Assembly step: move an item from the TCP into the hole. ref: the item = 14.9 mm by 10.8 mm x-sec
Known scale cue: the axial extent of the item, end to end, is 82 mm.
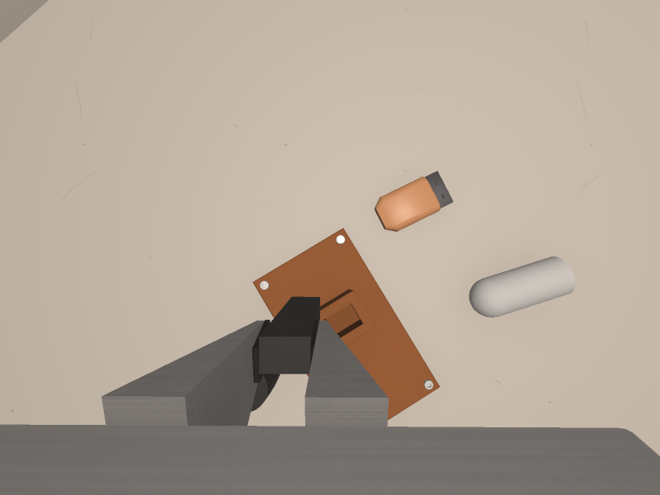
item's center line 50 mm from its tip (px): [296, 329]
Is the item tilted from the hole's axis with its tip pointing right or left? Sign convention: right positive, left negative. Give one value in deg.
1
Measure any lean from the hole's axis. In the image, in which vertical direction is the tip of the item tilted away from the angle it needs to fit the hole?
Up
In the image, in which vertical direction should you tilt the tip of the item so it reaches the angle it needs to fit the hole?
Down
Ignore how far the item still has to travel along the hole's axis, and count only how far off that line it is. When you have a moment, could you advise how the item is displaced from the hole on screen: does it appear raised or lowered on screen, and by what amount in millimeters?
Raised, 8.7 mm
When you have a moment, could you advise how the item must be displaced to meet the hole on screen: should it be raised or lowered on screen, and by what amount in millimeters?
Lowered, 8.7 mm
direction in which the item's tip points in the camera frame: [0.01, 0.00, 1.00]
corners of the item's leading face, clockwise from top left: [291, 296], [320, 296], [320, 317], [291, 317]
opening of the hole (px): [343, 321]
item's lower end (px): [305, 307]
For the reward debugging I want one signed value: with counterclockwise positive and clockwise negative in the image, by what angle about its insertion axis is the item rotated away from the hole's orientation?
-31°
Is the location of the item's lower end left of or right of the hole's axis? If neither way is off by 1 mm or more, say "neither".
left
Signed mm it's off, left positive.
20.2 mm
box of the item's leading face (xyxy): [291, 296, 320, 317]
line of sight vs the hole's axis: 9°
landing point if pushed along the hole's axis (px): [306, 305]
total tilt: 4°
